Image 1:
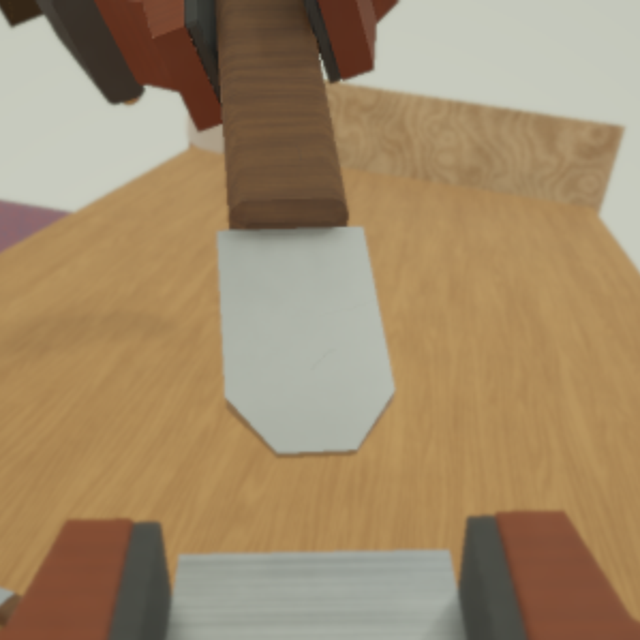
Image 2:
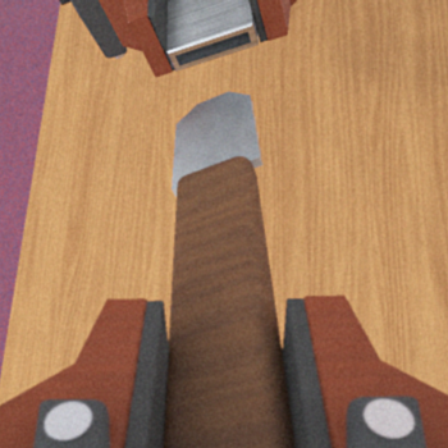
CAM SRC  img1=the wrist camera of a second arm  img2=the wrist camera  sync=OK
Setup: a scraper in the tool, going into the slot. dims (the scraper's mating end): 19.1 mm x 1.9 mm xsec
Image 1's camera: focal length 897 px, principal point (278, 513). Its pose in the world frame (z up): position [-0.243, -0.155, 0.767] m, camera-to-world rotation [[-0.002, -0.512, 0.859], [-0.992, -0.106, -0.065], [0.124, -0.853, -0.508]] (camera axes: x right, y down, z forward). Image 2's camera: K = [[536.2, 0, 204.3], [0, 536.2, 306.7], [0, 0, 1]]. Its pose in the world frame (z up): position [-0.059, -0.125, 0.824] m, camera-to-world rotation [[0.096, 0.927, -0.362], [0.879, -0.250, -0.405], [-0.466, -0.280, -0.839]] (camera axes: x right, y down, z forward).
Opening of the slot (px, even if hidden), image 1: (313, 576)
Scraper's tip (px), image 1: (316, 454)
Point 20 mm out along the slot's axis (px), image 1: (311, 449)
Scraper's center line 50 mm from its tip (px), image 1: (282, 175)
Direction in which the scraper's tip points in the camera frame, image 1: [0.07, 0.82, -0.57]
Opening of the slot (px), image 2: (212, 49)
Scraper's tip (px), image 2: (213, 99)
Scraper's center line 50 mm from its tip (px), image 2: (218, 214)
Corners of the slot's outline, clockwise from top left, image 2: (174, 55), (248, 31), (251, 42), (179, 66)
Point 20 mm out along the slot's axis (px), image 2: (215, 100)
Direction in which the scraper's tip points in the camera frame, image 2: [-0.01, -0.70, 0.71]
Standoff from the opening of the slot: 19.3 mm
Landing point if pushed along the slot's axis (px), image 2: (210, 50)
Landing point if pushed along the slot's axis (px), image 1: (320, 577)

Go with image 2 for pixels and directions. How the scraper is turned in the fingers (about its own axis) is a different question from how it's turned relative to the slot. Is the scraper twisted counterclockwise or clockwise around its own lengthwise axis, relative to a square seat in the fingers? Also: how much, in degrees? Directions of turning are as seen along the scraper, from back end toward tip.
Counterclockwise, 20°

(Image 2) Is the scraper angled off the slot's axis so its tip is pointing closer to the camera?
No

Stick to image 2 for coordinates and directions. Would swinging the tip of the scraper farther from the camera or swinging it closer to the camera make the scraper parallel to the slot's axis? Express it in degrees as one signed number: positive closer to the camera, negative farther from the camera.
16

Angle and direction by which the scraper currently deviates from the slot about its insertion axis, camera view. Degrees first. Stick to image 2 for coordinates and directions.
3° counterclockwise

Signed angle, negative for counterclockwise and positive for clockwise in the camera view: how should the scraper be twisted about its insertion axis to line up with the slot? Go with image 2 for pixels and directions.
3°

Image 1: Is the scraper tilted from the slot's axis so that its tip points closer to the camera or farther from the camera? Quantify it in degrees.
Farther, 16°

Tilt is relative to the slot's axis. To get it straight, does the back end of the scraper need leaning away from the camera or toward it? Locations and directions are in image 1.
Away from the camera
